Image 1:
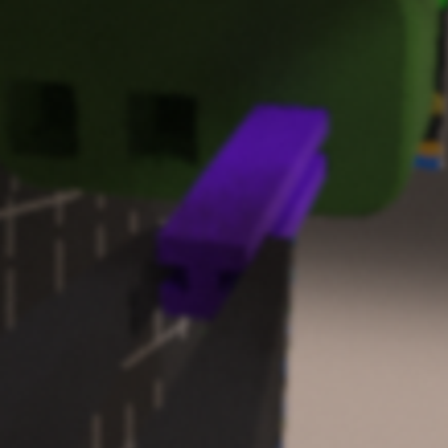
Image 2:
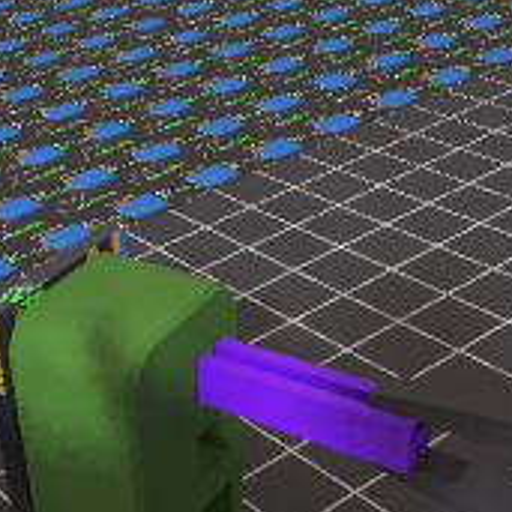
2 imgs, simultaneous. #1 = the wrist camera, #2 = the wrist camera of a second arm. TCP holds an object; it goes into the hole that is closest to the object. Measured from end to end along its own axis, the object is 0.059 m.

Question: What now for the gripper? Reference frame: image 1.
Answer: It's lined up and straight, so slide it straight in.
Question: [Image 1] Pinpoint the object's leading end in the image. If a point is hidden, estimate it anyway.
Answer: (291, 140)
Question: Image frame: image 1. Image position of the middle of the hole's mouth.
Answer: (291, 140)
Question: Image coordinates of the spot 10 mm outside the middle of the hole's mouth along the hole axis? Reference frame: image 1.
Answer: (279, 158)
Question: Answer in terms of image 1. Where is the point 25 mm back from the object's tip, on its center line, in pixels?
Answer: (259, 190)
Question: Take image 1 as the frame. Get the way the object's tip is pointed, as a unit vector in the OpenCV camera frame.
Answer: [0.05, -0.41, 0.91]
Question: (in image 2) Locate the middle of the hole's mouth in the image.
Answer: (209, 369)
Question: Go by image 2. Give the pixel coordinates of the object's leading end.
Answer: (210, 368)
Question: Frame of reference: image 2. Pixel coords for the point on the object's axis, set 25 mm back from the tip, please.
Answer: (293, 395)
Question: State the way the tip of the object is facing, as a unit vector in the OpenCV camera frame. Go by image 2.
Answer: [-0.79, -0.23, 0.57]
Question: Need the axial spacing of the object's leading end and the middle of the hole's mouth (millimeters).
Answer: 0.2 mm
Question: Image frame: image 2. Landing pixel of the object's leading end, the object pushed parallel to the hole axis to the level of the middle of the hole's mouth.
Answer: (209, 368)
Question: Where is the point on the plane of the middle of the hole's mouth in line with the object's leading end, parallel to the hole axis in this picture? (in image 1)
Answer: (291, 140)
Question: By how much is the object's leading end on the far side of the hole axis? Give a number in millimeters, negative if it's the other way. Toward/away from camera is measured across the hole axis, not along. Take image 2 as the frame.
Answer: -0.1
